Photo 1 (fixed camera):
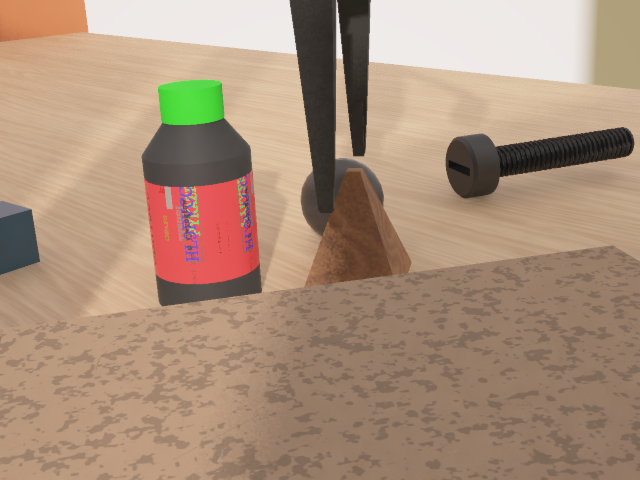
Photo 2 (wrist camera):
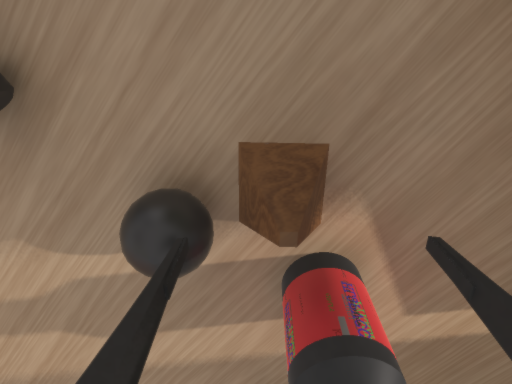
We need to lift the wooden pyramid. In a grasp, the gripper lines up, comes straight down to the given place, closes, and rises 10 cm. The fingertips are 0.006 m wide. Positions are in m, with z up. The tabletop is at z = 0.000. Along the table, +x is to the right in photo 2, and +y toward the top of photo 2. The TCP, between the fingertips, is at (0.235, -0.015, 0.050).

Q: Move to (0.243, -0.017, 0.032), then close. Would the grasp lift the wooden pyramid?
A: Yes

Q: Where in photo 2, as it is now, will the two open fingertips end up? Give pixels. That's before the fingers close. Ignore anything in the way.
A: (215, 225) and (423, 224)

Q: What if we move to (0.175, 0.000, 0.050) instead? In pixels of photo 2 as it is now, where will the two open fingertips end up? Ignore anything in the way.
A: (29, 207) and (272, 205)

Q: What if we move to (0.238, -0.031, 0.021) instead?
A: (209, 239) and (397, 238)

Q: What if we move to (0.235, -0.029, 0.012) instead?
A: (207, 225) and (385, 224)
